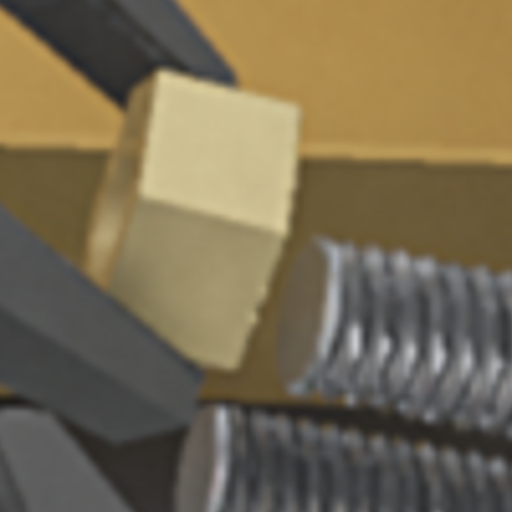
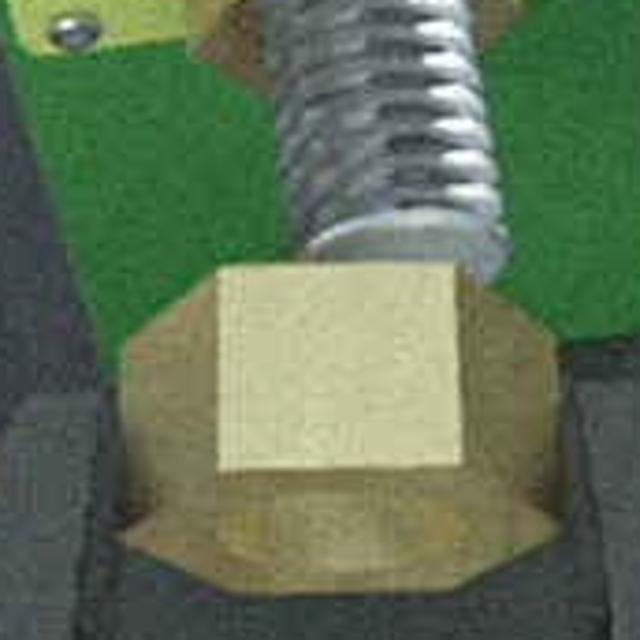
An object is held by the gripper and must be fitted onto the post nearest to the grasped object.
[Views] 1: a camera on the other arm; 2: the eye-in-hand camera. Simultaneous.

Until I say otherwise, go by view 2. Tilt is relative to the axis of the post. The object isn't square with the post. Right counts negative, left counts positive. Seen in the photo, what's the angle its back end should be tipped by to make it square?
-6°

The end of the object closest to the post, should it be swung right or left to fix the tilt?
It should be swung left.

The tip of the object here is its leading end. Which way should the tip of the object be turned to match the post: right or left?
Left

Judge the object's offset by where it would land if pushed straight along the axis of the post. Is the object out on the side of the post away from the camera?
No

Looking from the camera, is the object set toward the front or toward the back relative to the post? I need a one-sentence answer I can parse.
It is set toward the front.

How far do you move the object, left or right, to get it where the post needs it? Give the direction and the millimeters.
4.9 mm right
